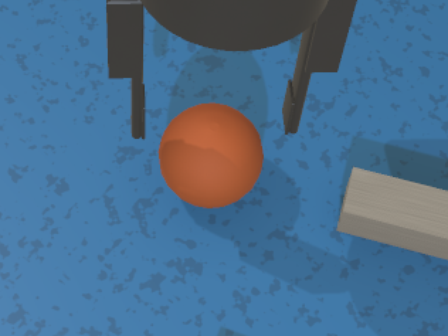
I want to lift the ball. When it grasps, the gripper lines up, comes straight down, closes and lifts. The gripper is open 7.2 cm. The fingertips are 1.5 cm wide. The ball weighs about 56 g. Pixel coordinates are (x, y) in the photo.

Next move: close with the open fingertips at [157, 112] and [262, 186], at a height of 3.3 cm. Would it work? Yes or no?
Yes
